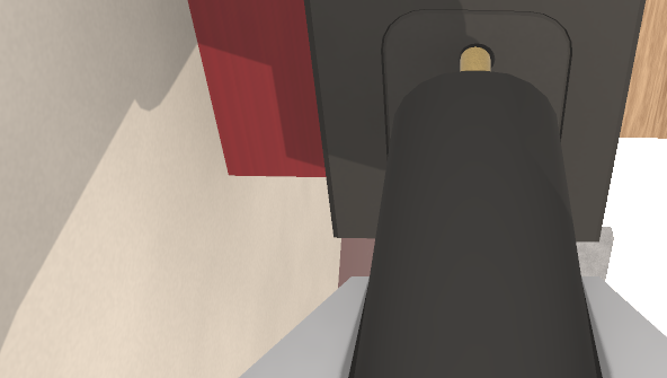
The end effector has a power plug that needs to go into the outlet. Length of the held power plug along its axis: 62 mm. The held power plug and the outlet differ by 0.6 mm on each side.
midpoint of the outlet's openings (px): (474, 110)
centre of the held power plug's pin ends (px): (475, 109)
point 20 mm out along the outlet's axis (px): (475, 198)
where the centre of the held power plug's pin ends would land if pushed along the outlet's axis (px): (475, 104)
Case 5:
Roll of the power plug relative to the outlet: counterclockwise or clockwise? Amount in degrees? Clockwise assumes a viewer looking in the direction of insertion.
counterclockwise, 2 degrees
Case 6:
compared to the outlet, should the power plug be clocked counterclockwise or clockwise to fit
clockwise
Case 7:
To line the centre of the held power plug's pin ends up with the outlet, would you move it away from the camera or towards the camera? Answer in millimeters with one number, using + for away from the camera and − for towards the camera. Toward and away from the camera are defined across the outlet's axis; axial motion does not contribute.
1.2
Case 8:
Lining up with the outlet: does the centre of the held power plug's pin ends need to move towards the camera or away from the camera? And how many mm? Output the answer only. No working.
away, 1.2 mm
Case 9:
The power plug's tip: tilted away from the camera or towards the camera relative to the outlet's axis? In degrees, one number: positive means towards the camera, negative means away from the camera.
1
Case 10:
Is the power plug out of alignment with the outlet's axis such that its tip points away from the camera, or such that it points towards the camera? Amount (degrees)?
towards, 1 degree
